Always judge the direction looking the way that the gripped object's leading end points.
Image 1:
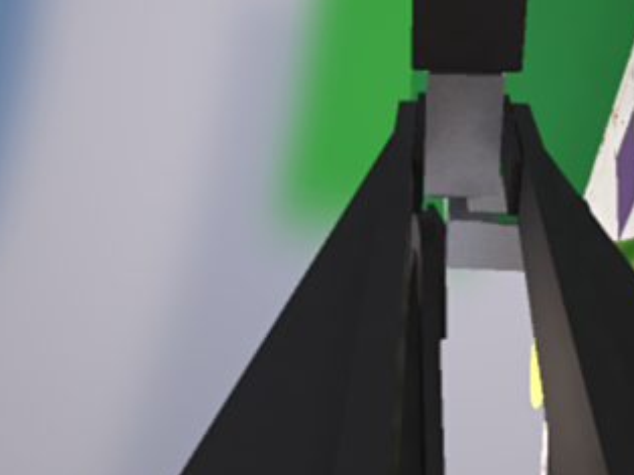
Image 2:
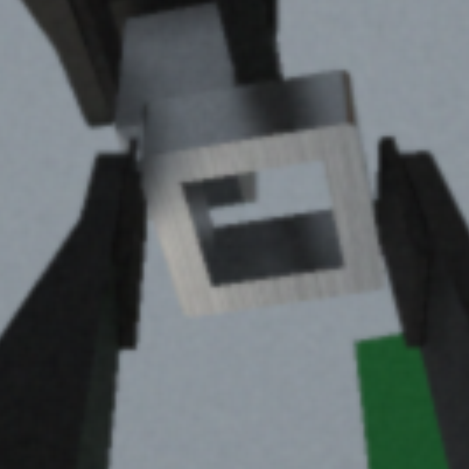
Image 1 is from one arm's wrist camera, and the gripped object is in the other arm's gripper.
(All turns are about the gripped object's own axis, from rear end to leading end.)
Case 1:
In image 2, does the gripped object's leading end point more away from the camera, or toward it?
away
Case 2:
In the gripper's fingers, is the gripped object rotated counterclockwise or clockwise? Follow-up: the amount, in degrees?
counterclockwise, 12°
